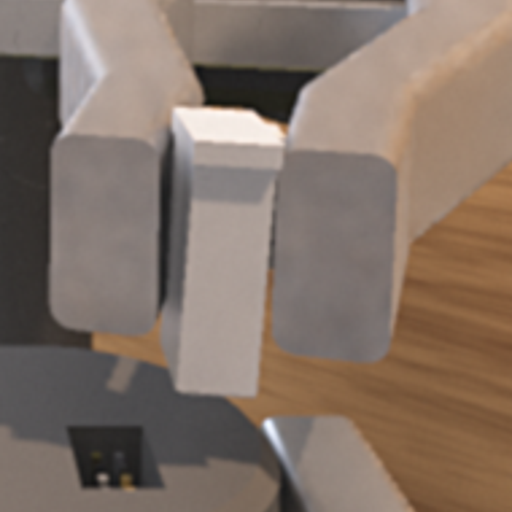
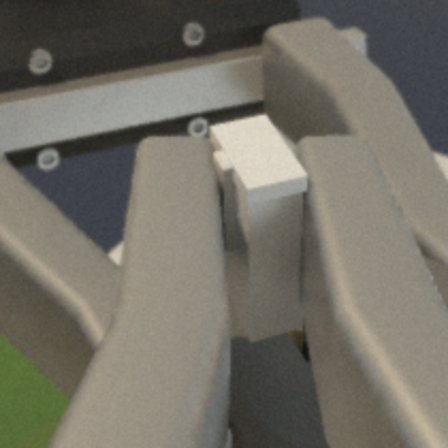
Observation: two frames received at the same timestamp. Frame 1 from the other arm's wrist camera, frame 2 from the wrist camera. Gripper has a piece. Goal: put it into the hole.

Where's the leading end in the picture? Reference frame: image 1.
[205, 370]
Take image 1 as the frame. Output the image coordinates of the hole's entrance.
[113, 455]
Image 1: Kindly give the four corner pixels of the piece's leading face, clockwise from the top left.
[159, 344], [232, 348], [255, 400], [176, 394]
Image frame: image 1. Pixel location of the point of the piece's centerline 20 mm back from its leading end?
[224, 144]
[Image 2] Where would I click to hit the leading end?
[259, 303]
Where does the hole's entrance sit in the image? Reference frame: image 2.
[310, 322]
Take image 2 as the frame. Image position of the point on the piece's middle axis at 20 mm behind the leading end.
[257, 162]
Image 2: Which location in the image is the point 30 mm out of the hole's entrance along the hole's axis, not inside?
[319, 112]
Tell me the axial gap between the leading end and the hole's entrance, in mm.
7 mm
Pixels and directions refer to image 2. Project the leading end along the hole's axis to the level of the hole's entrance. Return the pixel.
[258, 350]
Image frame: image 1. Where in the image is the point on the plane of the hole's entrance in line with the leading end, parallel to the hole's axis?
[202, 444]
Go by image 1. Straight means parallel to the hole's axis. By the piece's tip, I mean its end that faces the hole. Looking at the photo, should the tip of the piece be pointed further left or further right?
It should be pointed further right.
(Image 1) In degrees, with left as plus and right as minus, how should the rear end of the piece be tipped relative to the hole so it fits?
+2.5°
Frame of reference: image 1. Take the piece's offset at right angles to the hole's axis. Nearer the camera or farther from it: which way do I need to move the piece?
Nearer the camera.
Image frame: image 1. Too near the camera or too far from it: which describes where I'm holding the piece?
Too far from it.
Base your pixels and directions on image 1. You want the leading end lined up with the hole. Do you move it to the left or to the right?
Left
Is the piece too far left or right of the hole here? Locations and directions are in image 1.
right
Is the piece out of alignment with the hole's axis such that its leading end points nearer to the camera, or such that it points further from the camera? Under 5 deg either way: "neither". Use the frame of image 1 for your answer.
neither
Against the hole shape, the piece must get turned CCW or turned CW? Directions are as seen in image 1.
CCW
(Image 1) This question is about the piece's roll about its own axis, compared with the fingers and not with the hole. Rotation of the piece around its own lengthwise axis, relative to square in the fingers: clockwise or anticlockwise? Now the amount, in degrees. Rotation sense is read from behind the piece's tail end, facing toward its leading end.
Anticlockwise, 16.1 deg
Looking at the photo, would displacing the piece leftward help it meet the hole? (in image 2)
No
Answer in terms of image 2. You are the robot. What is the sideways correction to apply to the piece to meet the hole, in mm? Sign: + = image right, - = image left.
+6 mm
